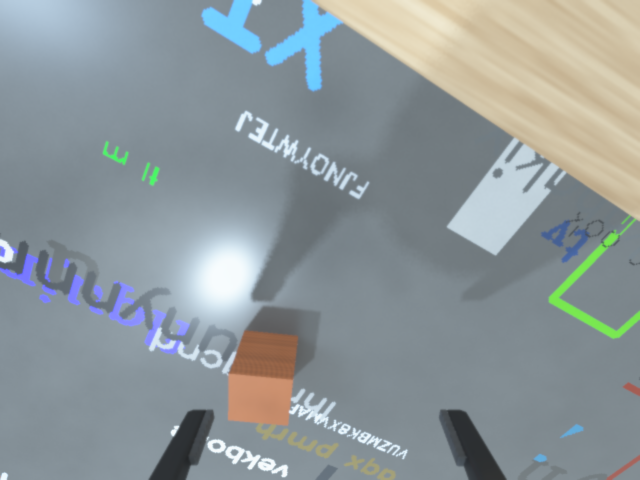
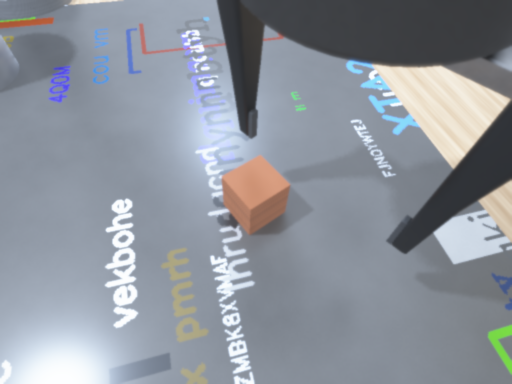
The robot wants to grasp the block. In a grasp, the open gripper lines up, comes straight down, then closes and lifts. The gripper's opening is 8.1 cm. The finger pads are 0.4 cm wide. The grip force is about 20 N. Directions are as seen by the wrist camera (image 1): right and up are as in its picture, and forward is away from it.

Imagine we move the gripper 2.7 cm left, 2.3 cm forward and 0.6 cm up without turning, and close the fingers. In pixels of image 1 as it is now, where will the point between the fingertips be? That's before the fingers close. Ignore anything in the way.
[261, 369]

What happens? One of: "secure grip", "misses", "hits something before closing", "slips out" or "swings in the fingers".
secure grip

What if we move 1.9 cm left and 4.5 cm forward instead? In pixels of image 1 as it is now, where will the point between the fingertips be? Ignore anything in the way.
[286, 364]

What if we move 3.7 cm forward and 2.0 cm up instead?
[324, 328]

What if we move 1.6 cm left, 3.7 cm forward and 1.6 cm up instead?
[291, 336]

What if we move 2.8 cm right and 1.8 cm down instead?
[405, 462]

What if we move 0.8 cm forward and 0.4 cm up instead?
[325, 392]
